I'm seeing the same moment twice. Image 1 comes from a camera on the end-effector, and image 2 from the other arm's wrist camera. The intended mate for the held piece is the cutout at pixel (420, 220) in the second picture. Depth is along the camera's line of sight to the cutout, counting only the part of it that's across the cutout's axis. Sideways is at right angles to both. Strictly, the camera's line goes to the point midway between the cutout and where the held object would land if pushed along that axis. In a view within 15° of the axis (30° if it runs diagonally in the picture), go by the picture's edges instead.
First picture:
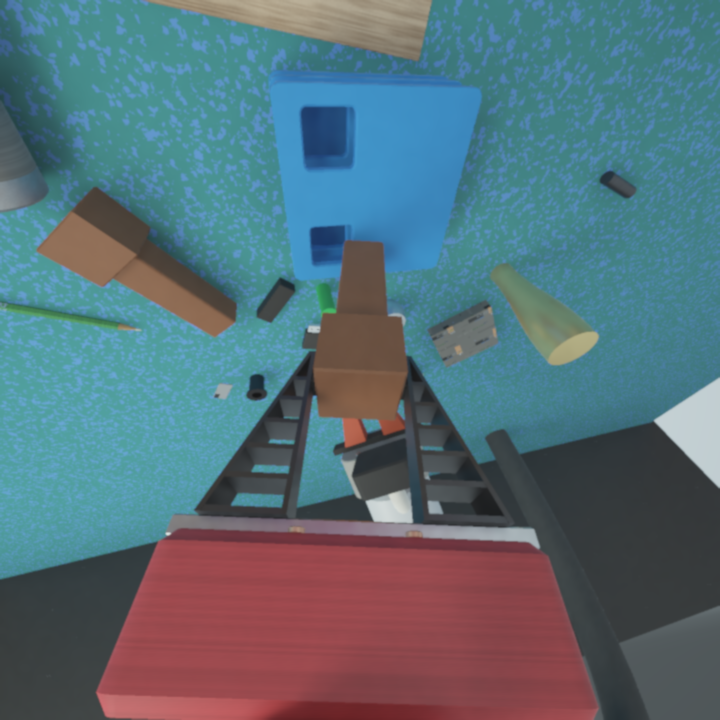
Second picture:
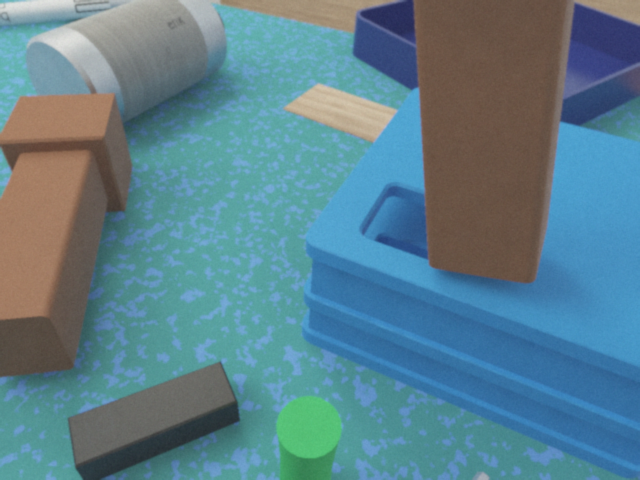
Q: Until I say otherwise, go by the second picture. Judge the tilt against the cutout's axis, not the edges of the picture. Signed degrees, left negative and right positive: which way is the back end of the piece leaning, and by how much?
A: -14°

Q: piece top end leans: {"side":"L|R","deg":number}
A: {"side":"L","deg":14}

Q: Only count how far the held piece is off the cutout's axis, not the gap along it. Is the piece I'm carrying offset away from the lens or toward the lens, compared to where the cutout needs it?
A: It's offset toward the lens.

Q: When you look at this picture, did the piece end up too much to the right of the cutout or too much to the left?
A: right

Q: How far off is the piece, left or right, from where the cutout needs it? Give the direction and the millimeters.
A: 21 mm right
